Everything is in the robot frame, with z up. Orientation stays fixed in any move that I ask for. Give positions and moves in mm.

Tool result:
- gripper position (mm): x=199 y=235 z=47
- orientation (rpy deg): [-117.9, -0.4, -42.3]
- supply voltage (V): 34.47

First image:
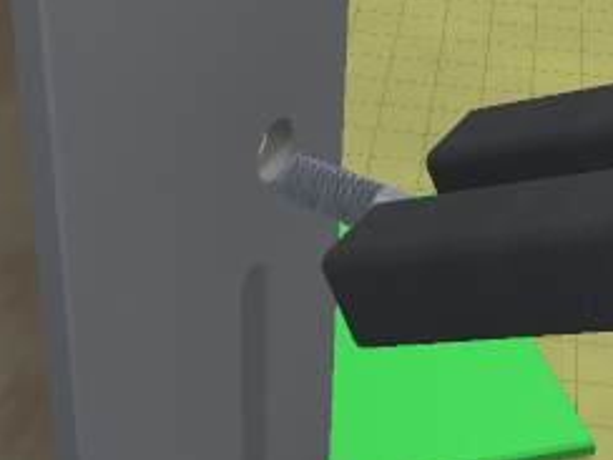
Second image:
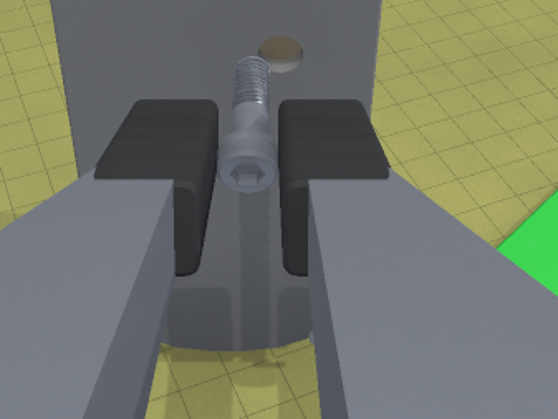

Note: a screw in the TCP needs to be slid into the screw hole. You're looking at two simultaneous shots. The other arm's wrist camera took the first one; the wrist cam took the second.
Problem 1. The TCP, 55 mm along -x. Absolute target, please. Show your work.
Now at x=199 y=235 z=47
Move by x=-55 y=0 z=0
x: 199 - 55 = 144
y: 235 + 0 = 235
z: 47 + 0 = 47
Final answer: x=144 y=235 z=47
